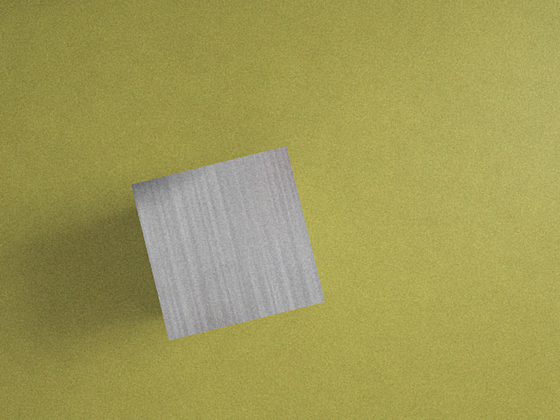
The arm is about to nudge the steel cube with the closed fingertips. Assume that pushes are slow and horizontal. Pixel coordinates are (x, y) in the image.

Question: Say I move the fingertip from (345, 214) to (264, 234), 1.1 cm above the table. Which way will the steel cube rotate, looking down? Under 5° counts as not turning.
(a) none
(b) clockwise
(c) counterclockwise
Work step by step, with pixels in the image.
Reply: In the image, it goes mostly left.
The center of mass is at (228, 242).
The push's line passes through the center of mass.
Pushing left, through the center of mass, slides it with almost no turn.
Answer: a
